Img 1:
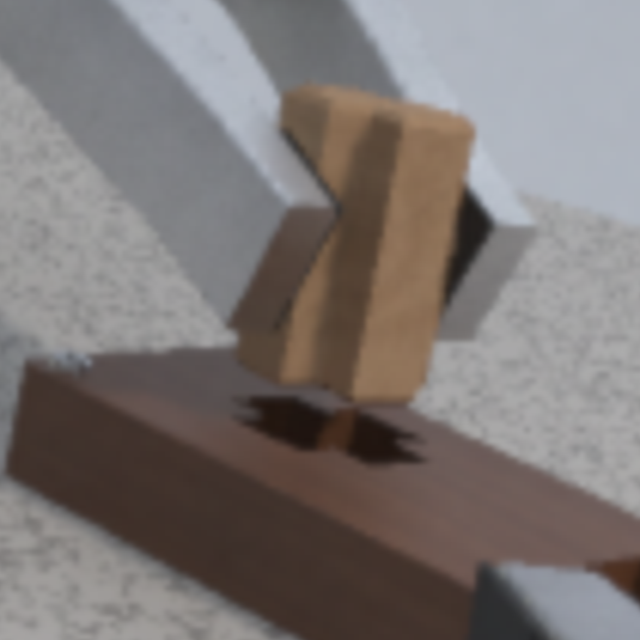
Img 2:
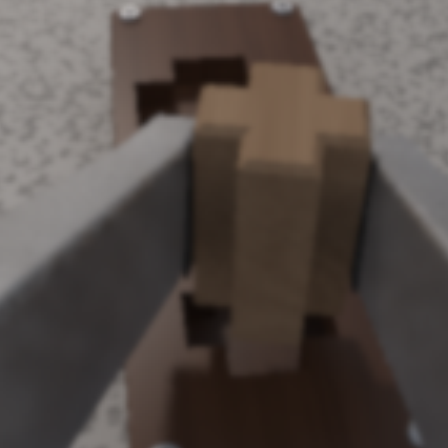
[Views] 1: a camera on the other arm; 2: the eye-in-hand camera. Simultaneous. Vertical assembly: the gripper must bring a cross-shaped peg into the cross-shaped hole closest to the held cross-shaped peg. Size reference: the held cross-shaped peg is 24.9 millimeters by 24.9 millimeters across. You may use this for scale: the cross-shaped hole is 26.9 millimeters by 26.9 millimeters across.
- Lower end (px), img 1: [329, 380]
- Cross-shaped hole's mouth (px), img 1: [330, 429]
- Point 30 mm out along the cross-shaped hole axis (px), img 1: [377, 221]
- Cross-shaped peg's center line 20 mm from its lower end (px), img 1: [356, 238]
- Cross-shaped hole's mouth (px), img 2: [258, 313]
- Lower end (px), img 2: [269, 289]
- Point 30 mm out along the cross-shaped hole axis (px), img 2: [266, 185]
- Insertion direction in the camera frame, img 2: [-0.03, 0.74, 0.67]
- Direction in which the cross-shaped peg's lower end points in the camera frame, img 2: [-0.03, 0.71, 0.70]
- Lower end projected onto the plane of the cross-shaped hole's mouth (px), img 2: [267, 316]
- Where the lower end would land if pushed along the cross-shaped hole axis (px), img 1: [318, 428]
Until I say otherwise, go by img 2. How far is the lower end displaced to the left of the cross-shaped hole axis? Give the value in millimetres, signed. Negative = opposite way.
-2
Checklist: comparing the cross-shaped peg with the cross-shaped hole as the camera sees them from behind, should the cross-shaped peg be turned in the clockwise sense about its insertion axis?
No
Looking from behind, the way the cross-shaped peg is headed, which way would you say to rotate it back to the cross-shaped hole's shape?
Counterclockwise.
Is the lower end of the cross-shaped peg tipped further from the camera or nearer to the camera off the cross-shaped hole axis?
Further
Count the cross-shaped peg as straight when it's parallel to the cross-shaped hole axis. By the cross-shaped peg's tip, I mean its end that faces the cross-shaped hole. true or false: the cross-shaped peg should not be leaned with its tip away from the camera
true
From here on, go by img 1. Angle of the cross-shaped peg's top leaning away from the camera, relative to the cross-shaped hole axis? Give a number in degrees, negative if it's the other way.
2
